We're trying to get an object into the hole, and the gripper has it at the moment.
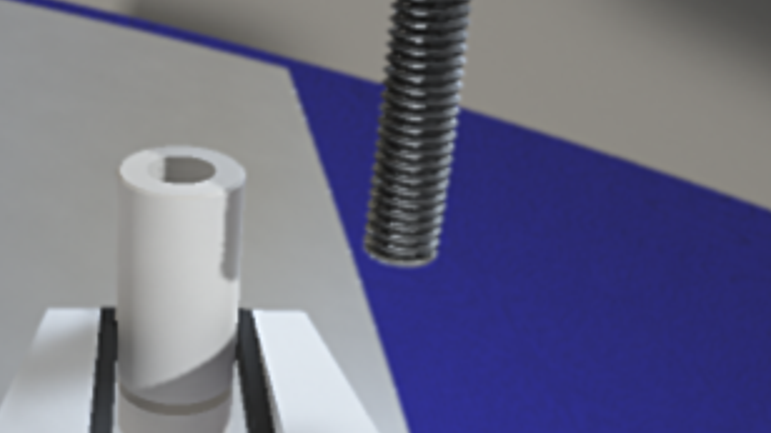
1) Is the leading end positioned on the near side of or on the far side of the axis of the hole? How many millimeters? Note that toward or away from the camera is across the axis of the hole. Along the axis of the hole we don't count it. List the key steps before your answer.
Leading end at [399, 251], hole at [181, 169]
Gap along the axis ≈ 0.7 mm
Pushed straight in, it lands at [398, 257]
Its miss has a component of 70.6 px to the near side
Scale that way ≈ 3.82 px/mm
Offset = 70.6 / 3.82 = 18.5 mm
So: near side, 18.5 mm
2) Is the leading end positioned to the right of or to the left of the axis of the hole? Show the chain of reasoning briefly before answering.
Leading end at [399, 251], hole at [181, 169]
Gap along the axis ≈ 0.7 mm
Pushed straight in, it lands at [398, 257]
Its miss has a component of 223.3 px right
Scale that way ≈ 8.98 px/mm
Offset = 223.3 / 8.98 = 24.9 mm
So: right
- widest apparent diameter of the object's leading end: 73 px
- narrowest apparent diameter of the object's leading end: 30 px
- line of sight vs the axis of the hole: 66°
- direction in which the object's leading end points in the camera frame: [-0.03, 0.85, 0.53]
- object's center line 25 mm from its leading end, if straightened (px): [425, 20]
